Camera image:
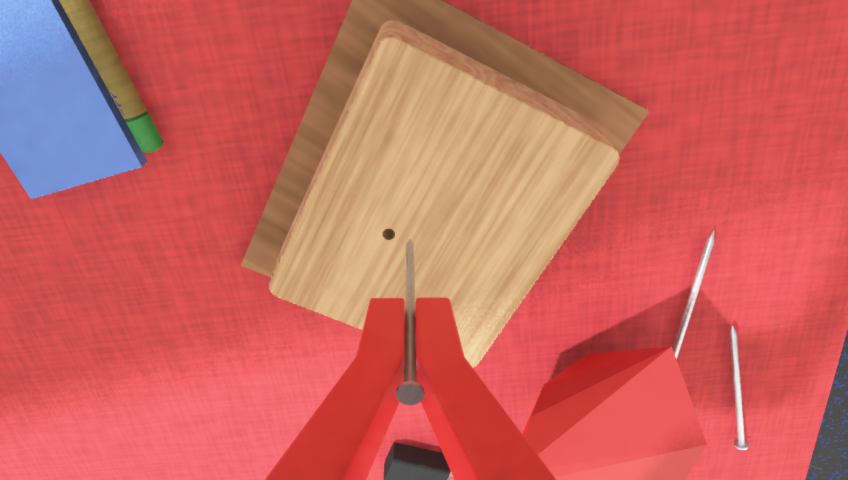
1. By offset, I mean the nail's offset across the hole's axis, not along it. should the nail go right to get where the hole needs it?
no
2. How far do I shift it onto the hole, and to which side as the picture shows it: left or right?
6.5 mm to the left
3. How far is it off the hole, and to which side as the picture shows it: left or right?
6.5 mm to the right
